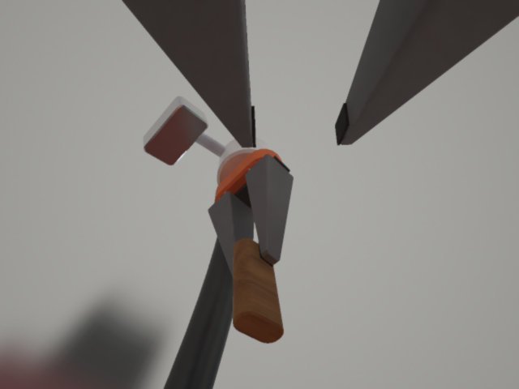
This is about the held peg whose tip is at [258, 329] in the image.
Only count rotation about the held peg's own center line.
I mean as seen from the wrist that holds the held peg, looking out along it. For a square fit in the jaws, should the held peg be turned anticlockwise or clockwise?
Anticlockwise
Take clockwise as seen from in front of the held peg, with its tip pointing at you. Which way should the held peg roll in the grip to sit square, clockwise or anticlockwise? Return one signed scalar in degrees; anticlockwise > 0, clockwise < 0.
-7
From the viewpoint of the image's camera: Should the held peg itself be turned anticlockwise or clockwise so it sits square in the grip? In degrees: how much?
Clockwise, 7 degrees
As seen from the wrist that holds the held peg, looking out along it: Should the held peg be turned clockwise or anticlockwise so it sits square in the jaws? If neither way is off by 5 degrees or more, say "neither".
Anticlockwise
